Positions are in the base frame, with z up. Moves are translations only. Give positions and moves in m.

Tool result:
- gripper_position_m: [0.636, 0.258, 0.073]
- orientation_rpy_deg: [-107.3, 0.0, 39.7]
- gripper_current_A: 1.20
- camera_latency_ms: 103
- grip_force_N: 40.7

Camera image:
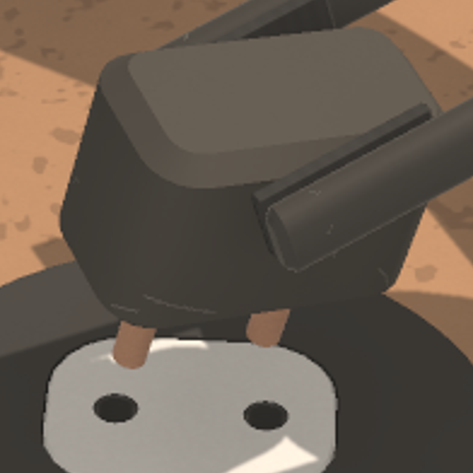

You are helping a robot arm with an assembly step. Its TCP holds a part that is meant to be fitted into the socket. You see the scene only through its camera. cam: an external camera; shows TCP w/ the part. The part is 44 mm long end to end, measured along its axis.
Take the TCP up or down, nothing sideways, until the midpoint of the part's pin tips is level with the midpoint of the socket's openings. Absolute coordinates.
[0.636, 0.258, 0.065]
